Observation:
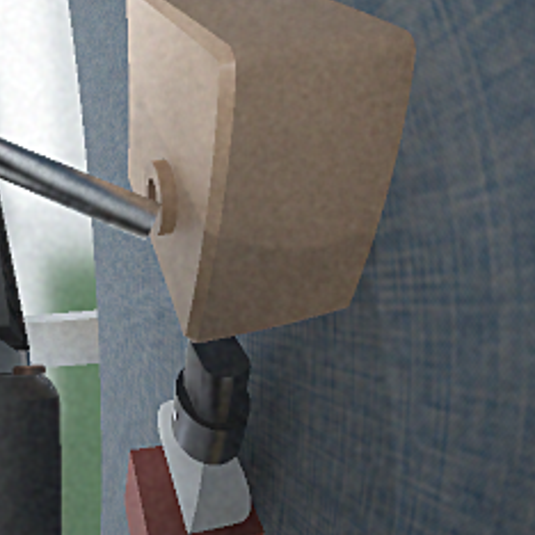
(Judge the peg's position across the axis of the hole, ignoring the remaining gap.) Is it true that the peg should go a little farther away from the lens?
Yes
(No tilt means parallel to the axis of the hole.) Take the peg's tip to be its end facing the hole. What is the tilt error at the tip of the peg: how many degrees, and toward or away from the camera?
7° toward the camera
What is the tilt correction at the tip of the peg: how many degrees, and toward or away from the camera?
7° away from the camera
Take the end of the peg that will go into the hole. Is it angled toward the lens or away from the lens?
Toward the lens
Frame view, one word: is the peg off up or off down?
down
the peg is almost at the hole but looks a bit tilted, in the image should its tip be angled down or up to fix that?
its tip should be angled up.
